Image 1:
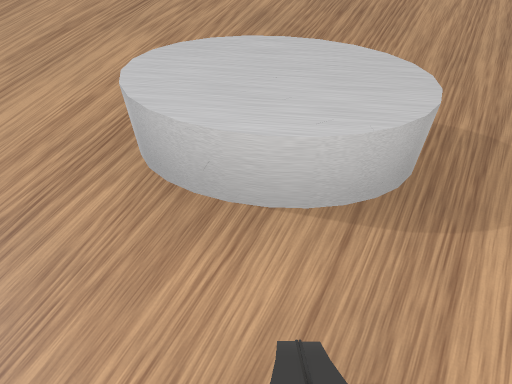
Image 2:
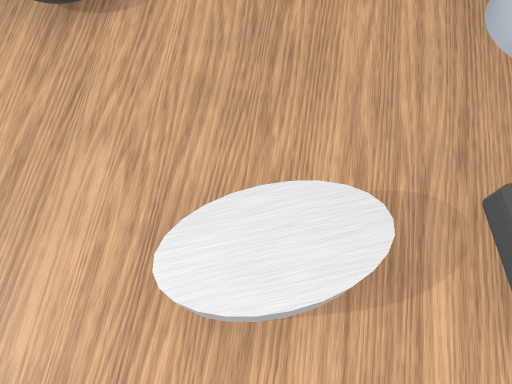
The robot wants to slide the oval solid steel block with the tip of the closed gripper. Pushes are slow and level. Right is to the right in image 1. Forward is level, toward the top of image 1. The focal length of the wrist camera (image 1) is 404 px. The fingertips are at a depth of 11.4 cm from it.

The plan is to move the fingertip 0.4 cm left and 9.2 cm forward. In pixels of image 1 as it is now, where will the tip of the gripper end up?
[274, 133]

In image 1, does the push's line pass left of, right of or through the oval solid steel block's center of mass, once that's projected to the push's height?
Through it

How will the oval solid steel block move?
It slides along with almost no turn.

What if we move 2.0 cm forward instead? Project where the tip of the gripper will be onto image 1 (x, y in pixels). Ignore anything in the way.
[293, 286]
